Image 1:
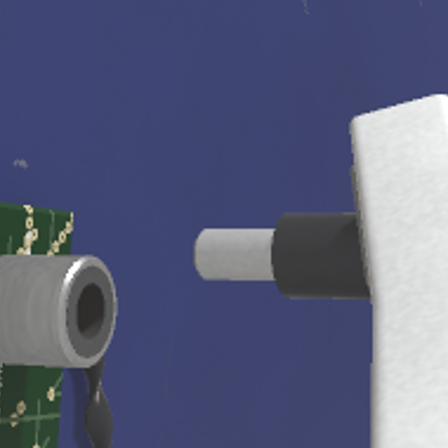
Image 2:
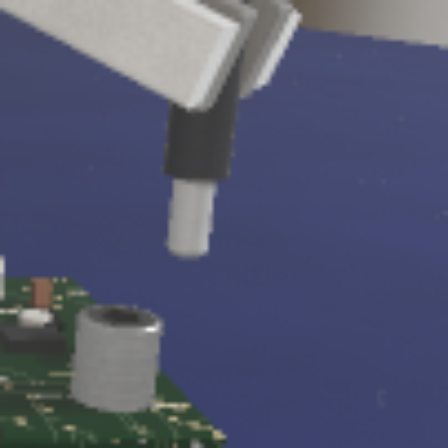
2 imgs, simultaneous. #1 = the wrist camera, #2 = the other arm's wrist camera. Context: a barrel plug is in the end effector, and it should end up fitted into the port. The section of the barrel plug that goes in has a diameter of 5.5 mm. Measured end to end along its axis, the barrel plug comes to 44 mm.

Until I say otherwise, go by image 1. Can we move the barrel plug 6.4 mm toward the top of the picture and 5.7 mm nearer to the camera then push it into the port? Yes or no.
No. That move goes the wrong way. Shift the barrel plug 6.4 mm toward the bottom of the picture and 5.7 mm nearer to the camera. Then slide it straight in.

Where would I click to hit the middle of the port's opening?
(90, 311)

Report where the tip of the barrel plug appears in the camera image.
(200, 253)

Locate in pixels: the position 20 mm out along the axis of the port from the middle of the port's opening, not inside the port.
(249, 316)

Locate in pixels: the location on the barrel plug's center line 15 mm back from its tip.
(321, 255)

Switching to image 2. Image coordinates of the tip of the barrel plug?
(186, 253)

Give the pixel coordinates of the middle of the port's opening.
(120, 316)

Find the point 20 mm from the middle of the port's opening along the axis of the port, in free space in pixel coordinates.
(134, 177)

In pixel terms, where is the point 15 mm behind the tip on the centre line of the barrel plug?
(198, 145)

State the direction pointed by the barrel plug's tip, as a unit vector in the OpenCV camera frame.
[-0.06, 0.96, 0.27]

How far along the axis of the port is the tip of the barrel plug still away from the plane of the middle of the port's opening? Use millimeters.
10.8 mm

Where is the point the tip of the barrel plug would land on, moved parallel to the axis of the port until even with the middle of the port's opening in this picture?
(177, 329)

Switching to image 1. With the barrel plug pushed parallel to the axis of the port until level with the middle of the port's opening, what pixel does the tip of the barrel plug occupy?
(120, 252)

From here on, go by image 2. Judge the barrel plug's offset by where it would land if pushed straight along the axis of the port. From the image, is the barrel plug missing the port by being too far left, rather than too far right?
No

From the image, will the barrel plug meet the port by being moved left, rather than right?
Yes
